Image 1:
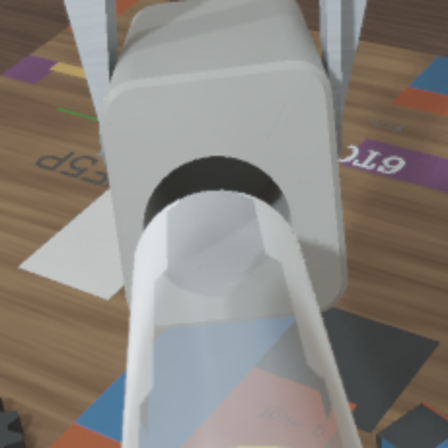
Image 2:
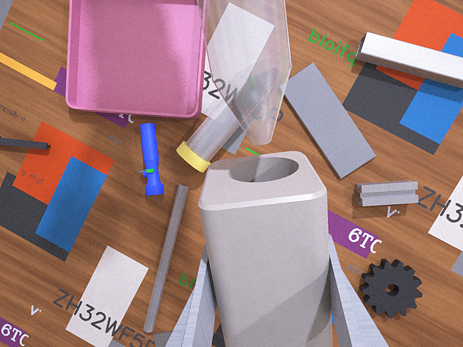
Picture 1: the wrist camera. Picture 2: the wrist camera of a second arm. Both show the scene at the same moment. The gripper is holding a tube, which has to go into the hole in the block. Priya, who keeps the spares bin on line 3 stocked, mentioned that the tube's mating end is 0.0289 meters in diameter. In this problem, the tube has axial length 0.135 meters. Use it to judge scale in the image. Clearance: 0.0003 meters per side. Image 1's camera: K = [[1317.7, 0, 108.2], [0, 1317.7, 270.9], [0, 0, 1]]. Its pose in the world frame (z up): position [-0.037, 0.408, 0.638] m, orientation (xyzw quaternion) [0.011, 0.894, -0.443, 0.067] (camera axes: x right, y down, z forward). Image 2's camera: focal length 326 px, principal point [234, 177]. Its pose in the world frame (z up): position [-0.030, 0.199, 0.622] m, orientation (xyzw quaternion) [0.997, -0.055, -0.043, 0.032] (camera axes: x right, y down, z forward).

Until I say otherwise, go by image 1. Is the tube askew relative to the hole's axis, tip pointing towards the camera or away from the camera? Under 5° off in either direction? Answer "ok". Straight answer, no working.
ok
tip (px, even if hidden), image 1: [212, 225]
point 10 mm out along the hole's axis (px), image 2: [260, 145]
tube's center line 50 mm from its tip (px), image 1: [224, 325]
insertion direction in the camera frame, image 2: [0.13, 0.93, 0.36]
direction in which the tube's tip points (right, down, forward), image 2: [0.17, 0.92, 0.35]
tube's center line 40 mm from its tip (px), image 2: [245, 31]
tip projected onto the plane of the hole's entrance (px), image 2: [264, 172]
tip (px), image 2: [261, 142]
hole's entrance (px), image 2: [263, 168]
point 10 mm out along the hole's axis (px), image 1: [217, 244]
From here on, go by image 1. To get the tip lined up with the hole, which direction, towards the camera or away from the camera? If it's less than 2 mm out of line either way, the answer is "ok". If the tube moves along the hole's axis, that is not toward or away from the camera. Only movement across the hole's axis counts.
away
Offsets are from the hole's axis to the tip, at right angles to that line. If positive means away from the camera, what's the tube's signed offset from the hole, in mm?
-5 mm
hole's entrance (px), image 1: [217, 227]
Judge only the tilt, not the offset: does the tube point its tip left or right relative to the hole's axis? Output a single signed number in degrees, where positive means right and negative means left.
-2
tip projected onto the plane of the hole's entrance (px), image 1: [212, 206]
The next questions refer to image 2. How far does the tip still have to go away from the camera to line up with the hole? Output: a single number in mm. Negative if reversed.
5
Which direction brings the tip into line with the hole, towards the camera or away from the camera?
away
